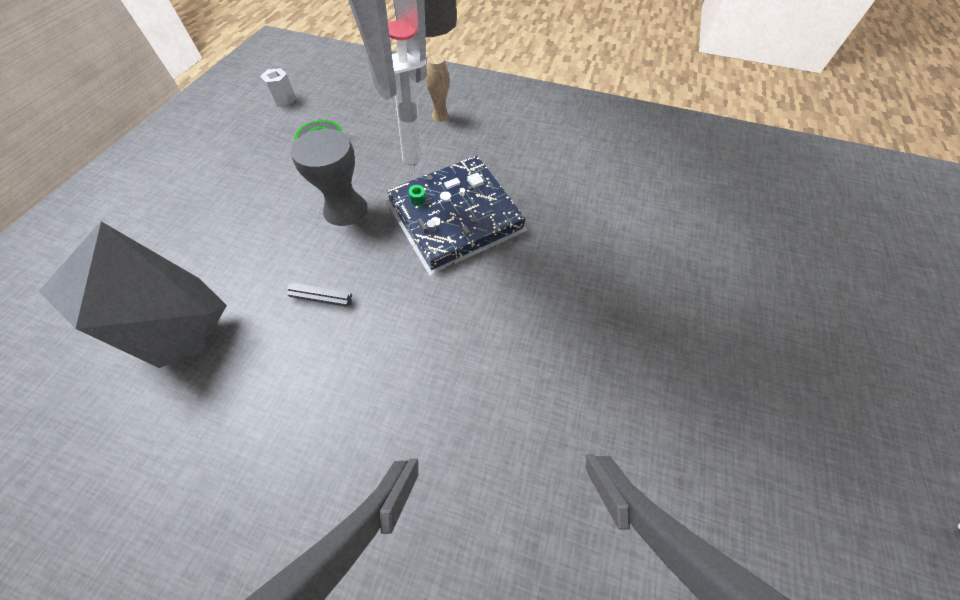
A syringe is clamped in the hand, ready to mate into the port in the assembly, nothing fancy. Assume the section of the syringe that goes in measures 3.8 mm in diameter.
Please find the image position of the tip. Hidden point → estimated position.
[412, 172]

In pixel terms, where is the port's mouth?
[416, 191]

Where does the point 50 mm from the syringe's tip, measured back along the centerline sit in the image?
[406, 105]

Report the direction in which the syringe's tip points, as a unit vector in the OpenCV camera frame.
[-0.09, 0.48, 0.87]

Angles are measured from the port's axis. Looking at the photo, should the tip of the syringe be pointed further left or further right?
It should be pointed further right.

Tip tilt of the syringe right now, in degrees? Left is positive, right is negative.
+2°

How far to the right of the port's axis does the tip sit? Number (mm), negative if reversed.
-1.0
